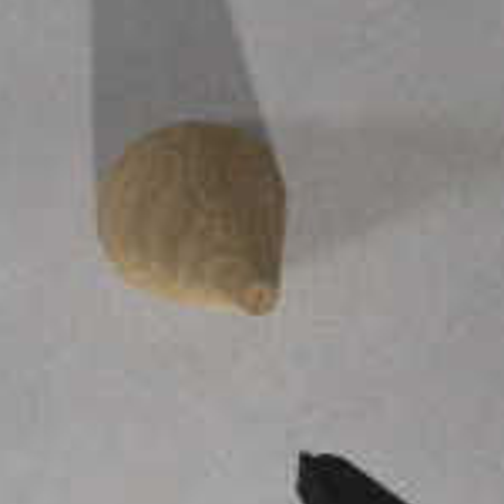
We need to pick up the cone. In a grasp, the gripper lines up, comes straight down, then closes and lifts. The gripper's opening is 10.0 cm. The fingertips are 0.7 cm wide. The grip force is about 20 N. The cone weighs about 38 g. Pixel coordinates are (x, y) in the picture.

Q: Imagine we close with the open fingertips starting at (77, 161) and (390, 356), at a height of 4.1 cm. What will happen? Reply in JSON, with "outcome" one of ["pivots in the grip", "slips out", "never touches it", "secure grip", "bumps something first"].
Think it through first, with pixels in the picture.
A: Way in: clear.
The fingers overlap it by 2.1 cm from their tips.
Width at the pads: 2.4 cm
Once gripped, the pads press on it about 20° from head-on.
Weight: about 38 g
Center of mass: (208, 234), 0.1 cm horizontally from the middle of where it's gripped
The pads can hold that.
Answer: {"outcome": "secure grip"}
